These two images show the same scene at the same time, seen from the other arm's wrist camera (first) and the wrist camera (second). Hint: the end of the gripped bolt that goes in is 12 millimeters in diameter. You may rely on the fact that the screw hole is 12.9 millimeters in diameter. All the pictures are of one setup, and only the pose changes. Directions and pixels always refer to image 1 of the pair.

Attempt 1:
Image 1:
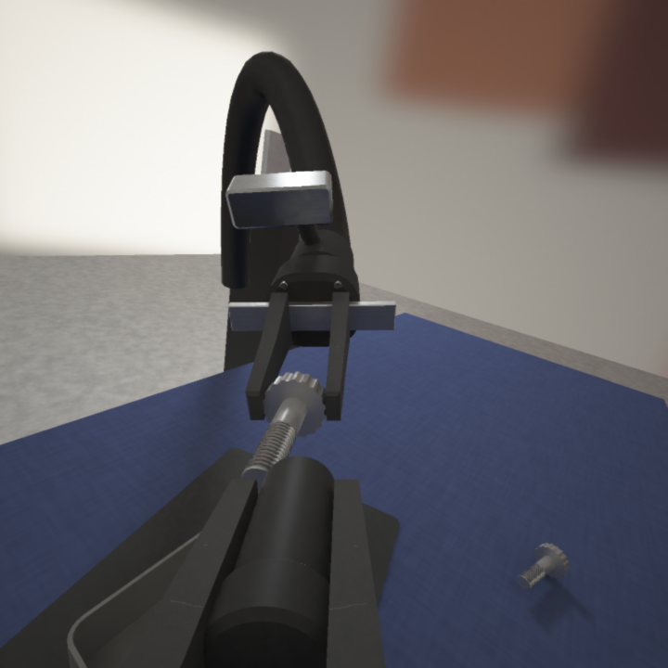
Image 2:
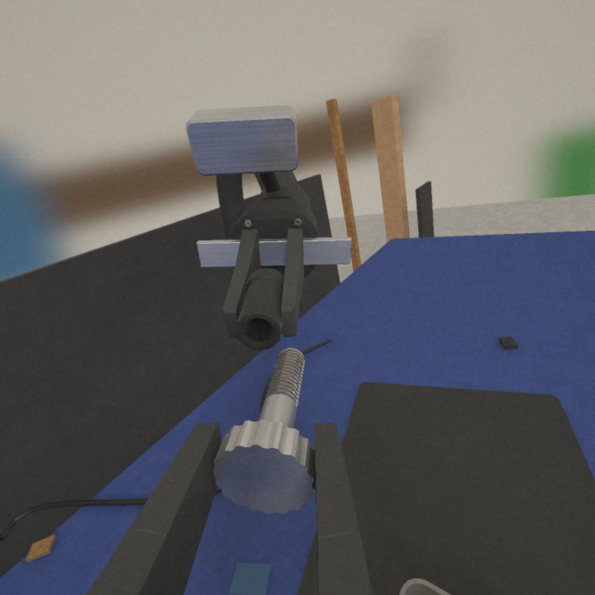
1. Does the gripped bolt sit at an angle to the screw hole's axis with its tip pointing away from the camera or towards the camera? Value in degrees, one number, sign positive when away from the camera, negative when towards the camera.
4.7
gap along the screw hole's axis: 10.5 mm

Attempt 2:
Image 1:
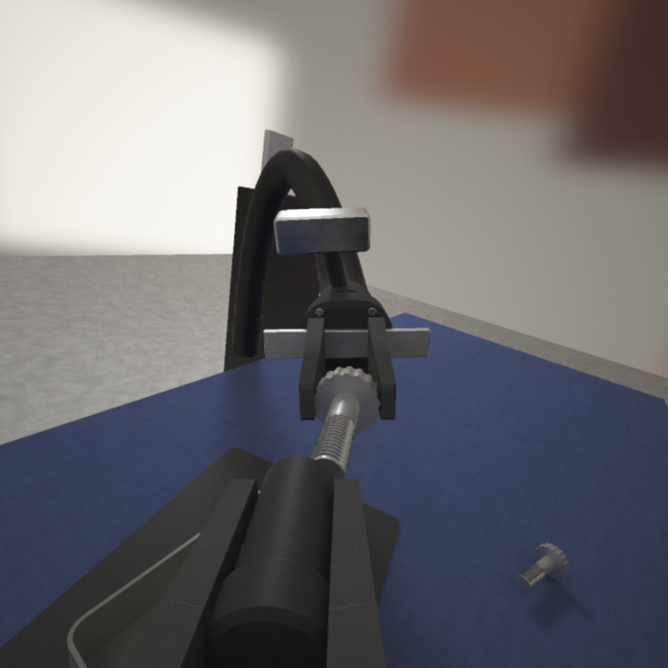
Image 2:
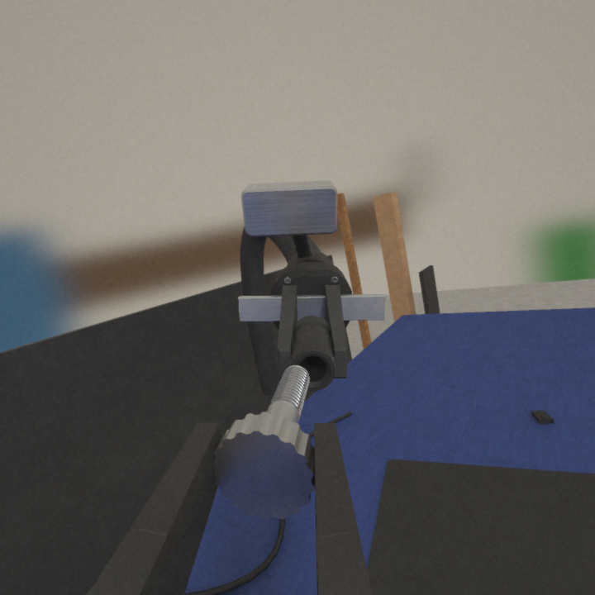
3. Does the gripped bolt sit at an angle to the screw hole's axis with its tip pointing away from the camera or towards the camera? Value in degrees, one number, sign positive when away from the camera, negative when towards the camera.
1.3
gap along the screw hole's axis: 5.6 mm

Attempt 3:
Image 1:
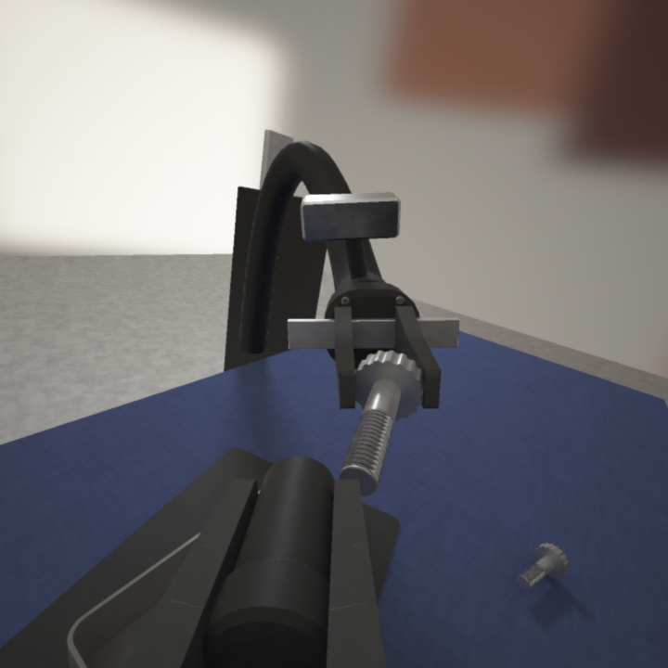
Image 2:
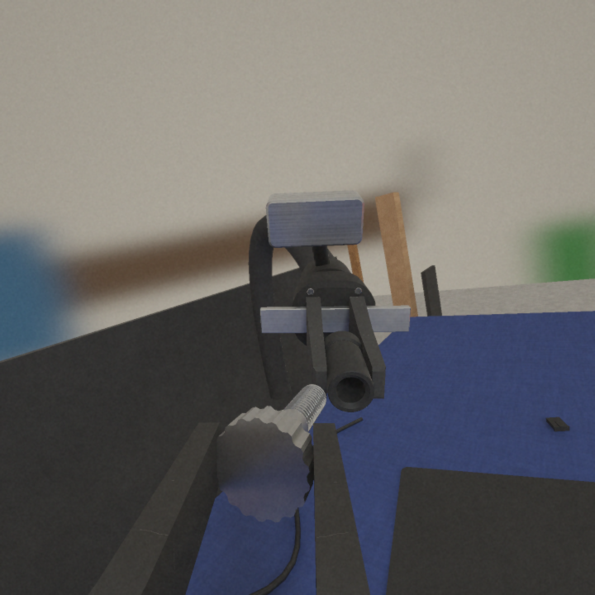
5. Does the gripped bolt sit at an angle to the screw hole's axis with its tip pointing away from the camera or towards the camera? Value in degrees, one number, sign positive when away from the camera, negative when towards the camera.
12.7
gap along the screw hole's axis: 2.9 mm
